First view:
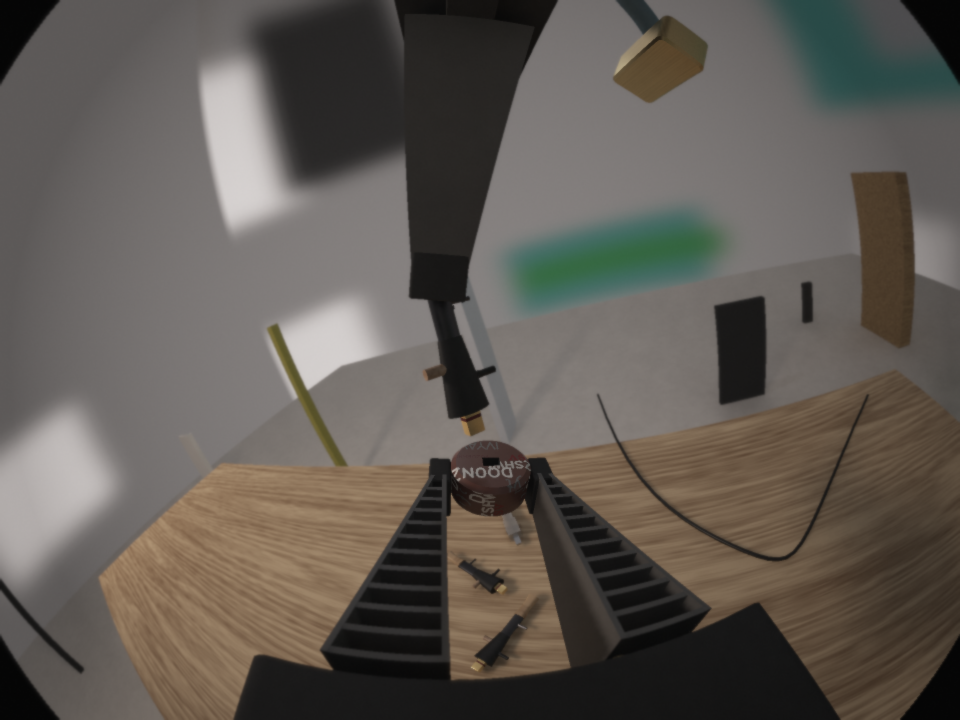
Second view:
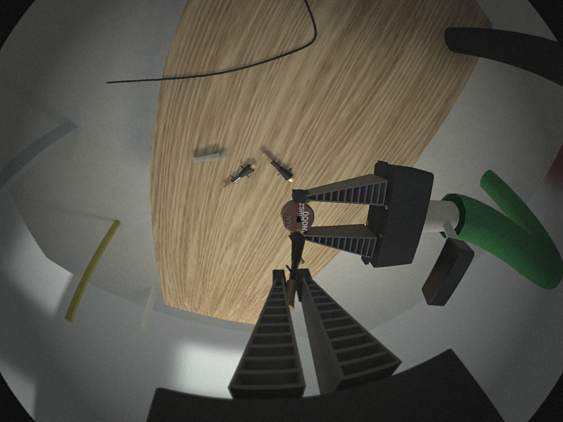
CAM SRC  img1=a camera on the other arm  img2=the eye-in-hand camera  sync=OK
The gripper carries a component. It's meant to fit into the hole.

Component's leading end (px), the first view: (475, 432)
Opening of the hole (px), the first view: (491, 461)
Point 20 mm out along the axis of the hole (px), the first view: (495, 424)
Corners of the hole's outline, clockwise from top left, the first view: (482, 457), (499, 457), (500, 465), (483, 465)
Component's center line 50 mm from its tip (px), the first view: (442, 312)
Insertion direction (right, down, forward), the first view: [-0.07, 0.91, 0.42]
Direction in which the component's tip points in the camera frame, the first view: [0.25, 0.96, 0.13]
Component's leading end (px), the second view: (299, 231)
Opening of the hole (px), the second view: (299, 219)
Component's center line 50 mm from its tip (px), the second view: (293, 272)
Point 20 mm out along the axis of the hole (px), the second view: (304, 227)
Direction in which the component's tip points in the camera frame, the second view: [0.16, -0.58, 0.80]
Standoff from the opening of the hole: 13.8 mm
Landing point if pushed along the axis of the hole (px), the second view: (296, 226)
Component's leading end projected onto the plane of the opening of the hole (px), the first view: (473, 457)

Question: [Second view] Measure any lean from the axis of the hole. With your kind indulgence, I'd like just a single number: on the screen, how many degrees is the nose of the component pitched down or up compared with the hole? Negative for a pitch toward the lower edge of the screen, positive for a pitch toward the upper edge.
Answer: +16°

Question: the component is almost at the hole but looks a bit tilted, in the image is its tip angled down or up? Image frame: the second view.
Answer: its tip is angled up.

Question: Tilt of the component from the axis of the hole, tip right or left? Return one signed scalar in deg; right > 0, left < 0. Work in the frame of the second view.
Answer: +18

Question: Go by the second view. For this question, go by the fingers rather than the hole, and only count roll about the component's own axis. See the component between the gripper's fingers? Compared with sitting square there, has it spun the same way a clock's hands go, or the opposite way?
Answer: It has spun the opposite way to a clock's hands, by 29°.

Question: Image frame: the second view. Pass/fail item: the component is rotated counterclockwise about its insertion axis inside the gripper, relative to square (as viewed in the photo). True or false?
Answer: True

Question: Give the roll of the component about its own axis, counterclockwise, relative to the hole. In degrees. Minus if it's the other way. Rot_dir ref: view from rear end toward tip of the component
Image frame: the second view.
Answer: +28

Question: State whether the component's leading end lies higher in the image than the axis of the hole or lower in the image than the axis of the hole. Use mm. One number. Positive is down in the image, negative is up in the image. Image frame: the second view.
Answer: +7.4

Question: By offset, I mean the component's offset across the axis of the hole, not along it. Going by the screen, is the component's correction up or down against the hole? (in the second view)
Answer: The correction is up on the screen.

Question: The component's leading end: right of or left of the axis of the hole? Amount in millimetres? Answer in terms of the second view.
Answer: Left, 2.8 mm

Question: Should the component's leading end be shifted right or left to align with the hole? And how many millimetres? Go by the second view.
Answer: Right, 2.8 mm

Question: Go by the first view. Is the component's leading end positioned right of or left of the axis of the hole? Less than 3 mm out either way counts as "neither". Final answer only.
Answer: Left

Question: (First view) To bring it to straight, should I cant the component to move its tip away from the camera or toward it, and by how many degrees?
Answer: Tip away from the camera, 16°

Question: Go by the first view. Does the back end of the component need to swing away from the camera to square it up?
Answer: No
